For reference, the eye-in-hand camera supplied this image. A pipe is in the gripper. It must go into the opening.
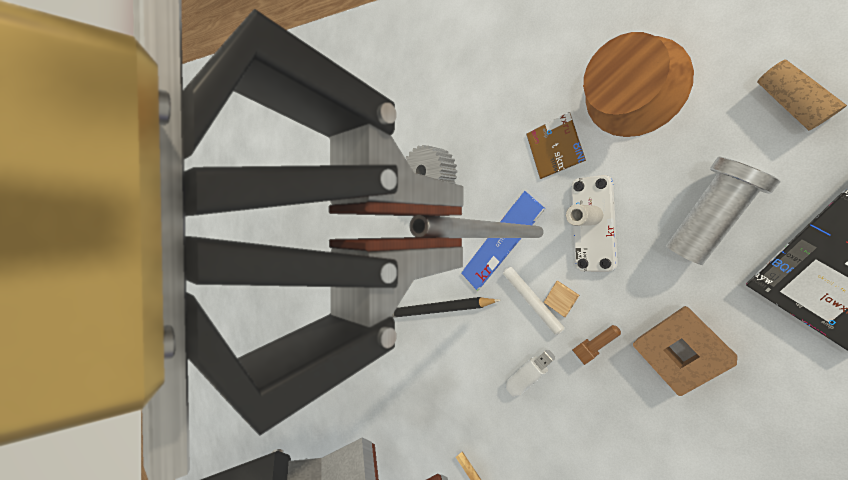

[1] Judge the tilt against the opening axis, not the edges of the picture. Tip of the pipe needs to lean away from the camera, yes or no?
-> No
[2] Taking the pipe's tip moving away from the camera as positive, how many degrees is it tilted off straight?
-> 8.1°
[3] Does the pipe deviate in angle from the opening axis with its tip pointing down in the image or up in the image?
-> down
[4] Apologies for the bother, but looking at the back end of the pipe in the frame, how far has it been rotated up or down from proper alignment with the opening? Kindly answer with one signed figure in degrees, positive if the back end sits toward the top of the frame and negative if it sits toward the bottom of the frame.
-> +2.2°
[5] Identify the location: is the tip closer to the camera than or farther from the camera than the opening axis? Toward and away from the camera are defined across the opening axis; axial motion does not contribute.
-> farther
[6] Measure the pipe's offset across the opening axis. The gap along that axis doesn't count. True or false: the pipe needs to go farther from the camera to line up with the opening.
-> False
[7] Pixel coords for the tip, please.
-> (537,232)
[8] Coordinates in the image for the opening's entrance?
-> (576,215)
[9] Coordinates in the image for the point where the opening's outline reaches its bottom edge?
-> (576,221)
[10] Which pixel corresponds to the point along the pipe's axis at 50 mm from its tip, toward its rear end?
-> (505,230)
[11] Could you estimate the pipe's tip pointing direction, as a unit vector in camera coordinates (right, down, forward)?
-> [0.52, 0.00, 0.85]
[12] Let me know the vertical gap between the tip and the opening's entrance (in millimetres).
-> 29.8 mm
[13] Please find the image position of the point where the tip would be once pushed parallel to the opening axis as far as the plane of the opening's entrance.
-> (558,230)
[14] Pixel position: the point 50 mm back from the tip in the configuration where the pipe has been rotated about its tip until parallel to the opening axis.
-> (490,235)
